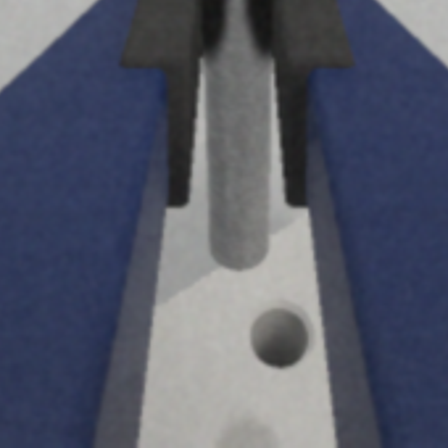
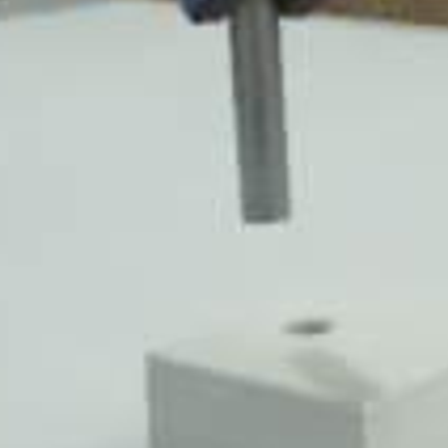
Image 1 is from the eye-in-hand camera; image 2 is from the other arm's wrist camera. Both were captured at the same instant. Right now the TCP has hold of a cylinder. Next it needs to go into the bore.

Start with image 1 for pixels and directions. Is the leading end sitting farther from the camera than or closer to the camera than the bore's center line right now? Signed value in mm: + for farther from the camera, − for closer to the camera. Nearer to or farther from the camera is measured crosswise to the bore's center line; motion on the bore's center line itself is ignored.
2.4

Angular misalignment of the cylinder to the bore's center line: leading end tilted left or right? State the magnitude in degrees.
right, 1°

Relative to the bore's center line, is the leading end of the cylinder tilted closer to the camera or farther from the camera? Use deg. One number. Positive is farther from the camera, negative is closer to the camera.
-6

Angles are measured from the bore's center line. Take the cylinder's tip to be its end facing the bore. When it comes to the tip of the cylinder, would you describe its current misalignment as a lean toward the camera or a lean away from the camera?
Toward
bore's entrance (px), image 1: (279,334)
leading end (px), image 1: (239,243)
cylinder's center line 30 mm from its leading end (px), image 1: (237,76)
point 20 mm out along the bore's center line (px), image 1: (283,255)
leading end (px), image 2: (266,219)
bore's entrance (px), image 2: (306,325)
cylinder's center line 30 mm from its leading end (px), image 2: (254,35)
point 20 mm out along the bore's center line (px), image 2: (305,209)
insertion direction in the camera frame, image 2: [-0.01, 0.95, 0.31]
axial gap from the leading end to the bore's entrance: 18.3 mm
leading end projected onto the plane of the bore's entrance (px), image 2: (269,324)
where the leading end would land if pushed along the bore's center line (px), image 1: (239,315)

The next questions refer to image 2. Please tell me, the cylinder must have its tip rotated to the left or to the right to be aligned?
To the left.

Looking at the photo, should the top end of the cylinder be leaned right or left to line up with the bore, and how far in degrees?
Right, 2°

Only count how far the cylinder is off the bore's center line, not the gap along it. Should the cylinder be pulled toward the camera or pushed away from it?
pulled

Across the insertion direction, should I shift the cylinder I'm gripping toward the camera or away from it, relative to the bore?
I should shift it toward the camera.
